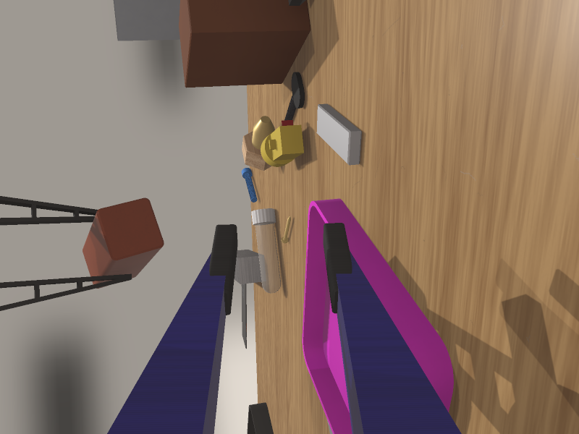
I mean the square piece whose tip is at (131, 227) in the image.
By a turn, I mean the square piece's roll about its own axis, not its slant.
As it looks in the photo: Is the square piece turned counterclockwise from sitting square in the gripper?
Yes
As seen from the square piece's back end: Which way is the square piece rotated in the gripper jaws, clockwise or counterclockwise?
Clockwise
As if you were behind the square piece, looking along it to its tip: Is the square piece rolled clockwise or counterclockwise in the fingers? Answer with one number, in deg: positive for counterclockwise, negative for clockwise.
-13
